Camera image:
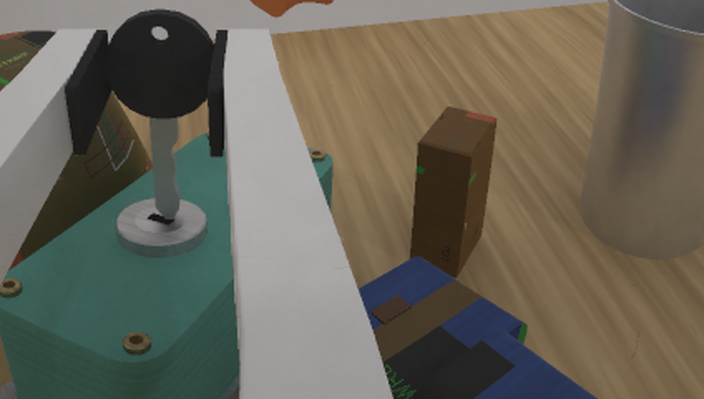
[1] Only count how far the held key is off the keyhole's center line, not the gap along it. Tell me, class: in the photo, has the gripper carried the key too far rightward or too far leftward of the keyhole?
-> It has carried it too far rightward.
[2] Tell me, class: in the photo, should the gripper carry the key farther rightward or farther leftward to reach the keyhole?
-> It should carry it farther leftward.
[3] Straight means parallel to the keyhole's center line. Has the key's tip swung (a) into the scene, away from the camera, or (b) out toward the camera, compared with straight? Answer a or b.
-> a
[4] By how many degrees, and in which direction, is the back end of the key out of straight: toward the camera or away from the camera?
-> 2.4°, toward the camera
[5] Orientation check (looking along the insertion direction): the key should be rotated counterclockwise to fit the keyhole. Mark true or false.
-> False
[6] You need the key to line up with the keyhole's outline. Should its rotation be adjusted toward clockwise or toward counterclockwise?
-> It should be adjusted toward clockwise.
